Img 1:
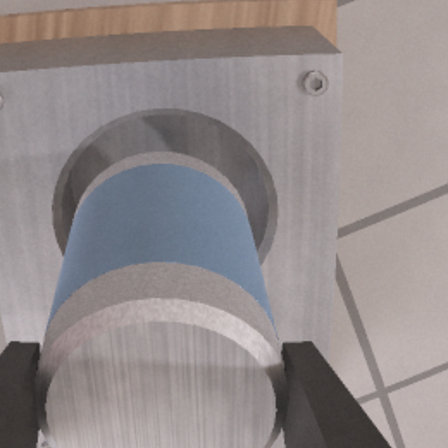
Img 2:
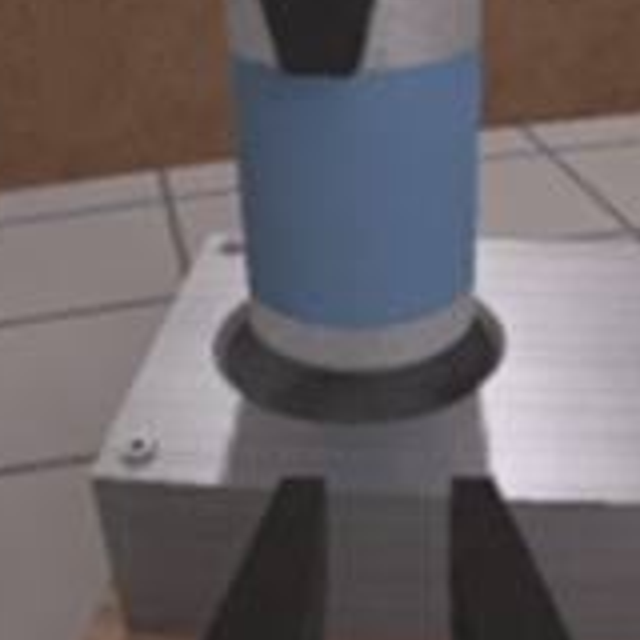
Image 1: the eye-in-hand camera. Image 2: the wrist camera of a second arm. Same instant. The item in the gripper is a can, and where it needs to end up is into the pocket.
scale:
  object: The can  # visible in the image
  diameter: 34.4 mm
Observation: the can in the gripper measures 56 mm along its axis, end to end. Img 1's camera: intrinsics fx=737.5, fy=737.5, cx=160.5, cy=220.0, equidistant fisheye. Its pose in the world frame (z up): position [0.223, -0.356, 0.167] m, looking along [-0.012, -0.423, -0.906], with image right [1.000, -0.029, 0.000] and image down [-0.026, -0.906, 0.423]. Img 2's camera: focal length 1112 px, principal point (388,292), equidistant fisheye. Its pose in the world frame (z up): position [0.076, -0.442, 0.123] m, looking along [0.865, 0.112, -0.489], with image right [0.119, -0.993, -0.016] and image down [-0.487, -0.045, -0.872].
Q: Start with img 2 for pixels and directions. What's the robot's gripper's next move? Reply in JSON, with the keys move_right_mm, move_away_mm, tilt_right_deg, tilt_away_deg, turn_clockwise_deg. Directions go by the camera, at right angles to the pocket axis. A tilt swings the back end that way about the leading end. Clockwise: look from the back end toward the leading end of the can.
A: {"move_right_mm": -0.6, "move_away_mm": 1.0, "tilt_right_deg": 0, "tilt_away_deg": 0, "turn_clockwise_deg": 0}

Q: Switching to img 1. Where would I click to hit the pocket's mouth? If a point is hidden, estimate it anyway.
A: (165,217)

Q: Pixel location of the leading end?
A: (161,230)

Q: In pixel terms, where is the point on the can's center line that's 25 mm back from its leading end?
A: (161,295)

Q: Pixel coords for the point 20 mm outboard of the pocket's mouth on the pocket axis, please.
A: (165,265)

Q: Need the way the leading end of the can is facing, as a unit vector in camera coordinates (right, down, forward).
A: [0.00, -0.42, 0.91]

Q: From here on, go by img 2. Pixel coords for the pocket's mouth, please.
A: (359,338)

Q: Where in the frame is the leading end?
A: (362,318)

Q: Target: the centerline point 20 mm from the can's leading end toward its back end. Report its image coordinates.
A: (358,199)

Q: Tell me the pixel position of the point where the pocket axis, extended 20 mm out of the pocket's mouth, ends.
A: (355,222)

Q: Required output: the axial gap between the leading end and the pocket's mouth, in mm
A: 4 mm

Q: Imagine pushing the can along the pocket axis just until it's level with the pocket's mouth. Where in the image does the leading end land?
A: (362,341)

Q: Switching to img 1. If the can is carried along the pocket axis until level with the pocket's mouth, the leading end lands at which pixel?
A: (161,221)
